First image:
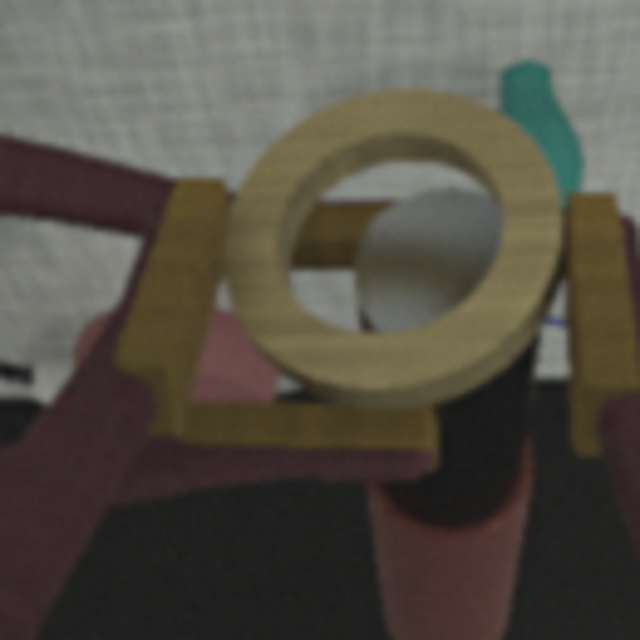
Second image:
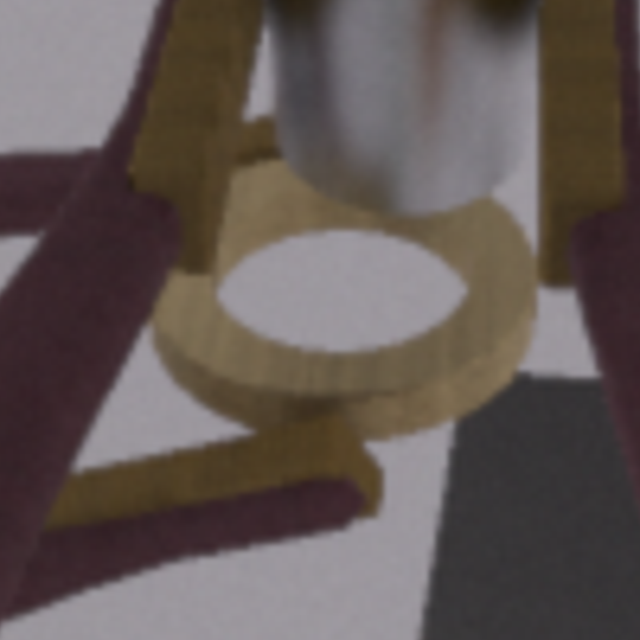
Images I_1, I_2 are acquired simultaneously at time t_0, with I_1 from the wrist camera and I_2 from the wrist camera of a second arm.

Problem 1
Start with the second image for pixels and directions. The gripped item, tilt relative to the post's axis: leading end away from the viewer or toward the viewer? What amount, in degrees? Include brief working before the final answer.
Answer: Leading end at [340, 264]
10 mm back along its center line: [342, 348]
If it were straight, that would be at [344, 335]
The difference has a component of 13.7 px toward the viewer
At about 8.4 px/mm, that's 13.7 / 8.4 = 1.6 mm
Its back end leans asin(1.6 / 10) = 9° that way, so its leading end points away from the viewer
So: Away, 9°
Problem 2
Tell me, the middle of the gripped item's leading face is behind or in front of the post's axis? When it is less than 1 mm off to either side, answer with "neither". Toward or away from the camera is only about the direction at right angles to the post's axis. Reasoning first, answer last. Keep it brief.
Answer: The second image: leading end at [340, 264], post at [403, 120]
The first image: leading end at [398, 255], post at [451, 271]
Let g be the gap along the axis, d the offset away from the second image's camera, and s the offset to the right in the second image
s ≈ -5.8 mm
In the second image it looks 12.6 mm out along the axis: 0.72 g - 0.69 d - 0.02 s = 12.6
In the first image it looks -5.5 mm across the axis (right is positive): 0.99 d + 0.11 s = -5.5
Solving: g = 12.6 mm, d = -4.9 mm
So: In front
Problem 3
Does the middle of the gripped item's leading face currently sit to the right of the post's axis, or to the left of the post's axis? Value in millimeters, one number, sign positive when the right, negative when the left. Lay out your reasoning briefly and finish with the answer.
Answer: Leading end at [340, 264], post at [403, 120]
Gap along the axis ≈ 12.7 mm
Pushed straight on, it lands at [335, 162]
Its miss has a component of 68.8 px to the left
Scale that way ≈ 11.92 px/mm
Offset = 68.8 / 11.92 = 5.8 mm
So: -5.8
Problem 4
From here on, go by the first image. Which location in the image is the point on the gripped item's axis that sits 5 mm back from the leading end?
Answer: [389, 230]
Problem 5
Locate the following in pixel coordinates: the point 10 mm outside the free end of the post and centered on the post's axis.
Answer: [452, 226]
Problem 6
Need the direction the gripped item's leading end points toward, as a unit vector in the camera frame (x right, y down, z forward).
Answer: [0.13, 0.59, 0.80]
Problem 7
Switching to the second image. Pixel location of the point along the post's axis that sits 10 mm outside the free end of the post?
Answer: [404, 201]
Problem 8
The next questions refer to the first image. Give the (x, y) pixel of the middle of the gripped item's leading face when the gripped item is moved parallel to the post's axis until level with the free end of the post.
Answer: [401, 311]
